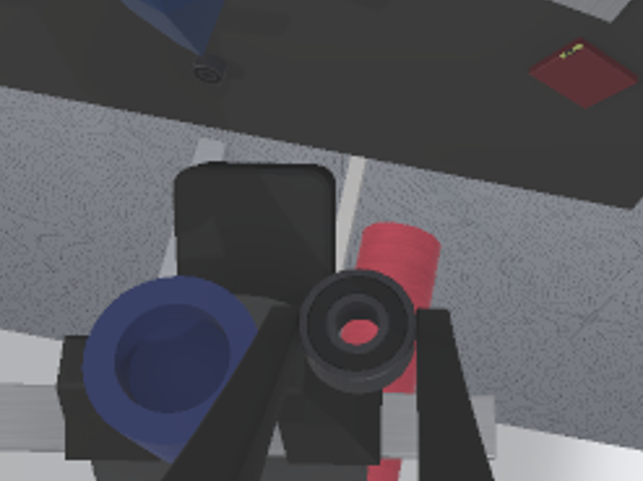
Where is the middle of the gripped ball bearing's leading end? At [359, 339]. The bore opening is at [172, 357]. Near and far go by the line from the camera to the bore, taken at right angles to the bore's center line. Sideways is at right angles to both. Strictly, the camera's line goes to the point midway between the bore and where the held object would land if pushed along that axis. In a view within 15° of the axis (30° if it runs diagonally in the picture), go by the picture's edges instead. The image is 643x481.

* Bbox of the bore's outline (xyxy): [114, 304, 230, 412]
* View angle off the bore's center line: 21°
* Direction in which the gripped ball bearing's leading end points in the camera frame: [-0.02, 0.33, 0.94]
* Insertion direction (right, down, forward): [-0.06, 0.32, 0.94]
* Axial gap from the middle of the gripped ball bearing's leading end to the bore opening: 3.3 mm
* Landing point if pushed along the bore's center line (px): [360, 344]

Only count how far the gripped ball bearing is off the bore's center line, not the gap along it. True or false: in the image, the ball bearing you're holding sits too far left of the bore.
False

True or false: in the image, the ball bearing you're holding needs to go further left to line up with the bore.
True
